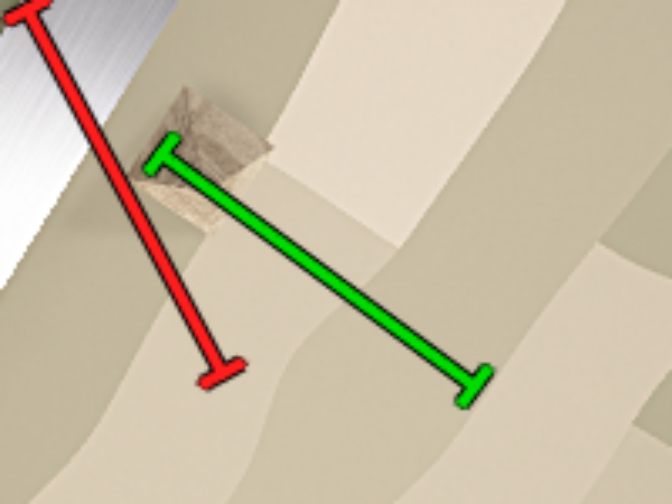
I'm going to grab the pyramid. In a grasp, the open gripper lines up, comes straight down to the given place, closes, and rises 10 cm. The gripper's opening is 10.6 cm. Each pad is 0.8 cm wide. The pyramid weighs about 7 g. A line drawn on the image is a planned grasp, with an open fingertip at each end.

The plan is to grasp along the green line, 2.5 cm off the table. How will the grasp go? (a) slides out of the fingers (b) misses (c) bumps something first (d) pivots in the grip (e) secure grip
e
